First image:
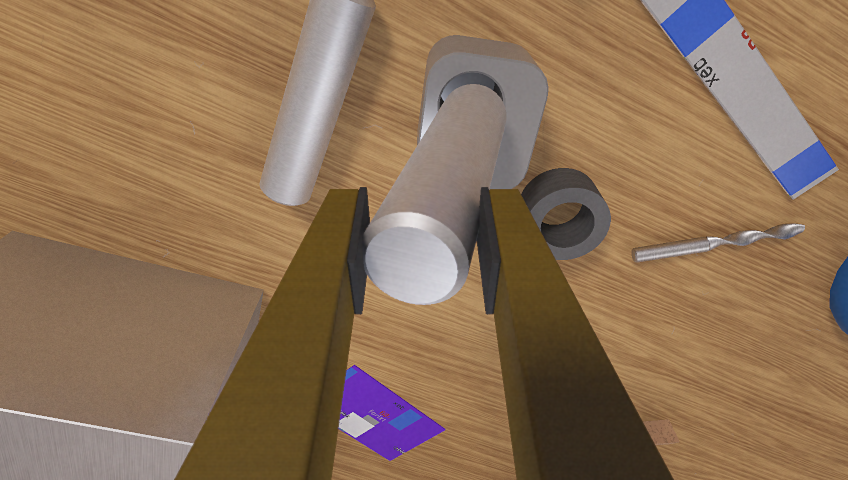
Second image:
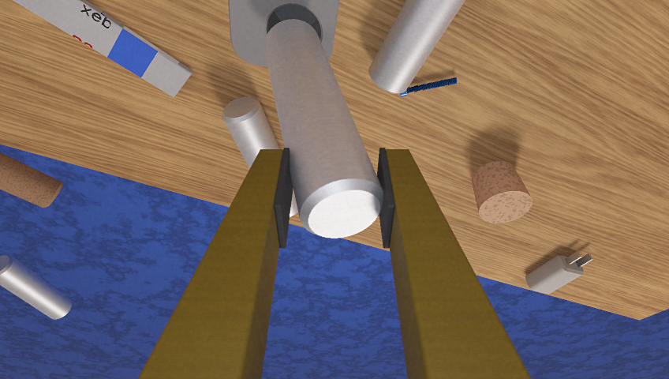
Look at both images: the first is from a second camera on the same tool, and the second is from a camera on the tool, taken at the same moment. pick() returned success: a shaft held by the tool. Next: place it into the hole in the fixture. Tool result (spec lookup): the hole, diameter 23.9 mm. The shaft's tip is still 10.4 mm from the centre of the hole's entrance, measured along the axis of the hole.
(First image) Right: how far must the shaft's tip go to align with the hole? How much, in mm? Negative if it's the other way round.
0
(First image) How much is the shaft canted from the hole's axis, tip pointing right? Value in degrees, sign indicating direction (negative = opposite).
12.0
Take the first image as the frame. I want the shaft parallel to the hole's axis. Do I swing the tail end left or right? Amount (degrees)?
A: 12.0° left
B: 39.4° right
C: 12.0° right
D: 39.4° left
C
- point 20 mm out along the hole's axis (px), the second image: (290, 57)
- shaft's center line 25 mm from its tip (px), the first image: (463, 141)
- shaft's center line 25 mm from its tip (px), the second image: (301, 76)
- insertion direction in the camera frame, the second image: [-0.01, -0.75, 0.67]
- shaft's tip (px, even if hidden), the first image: (474, 115)
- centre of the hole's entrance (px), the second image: (293, 33)
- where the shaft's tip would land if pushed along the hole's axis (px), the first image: (472, 106)
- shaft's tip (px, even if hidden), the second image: (291, 44)
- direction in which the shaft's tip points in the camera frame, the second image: [-0.22, -0.72, 0.65]
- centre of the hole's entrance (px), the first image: (471, 105)
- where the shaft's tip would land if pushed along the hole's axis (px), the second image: (293, 33)
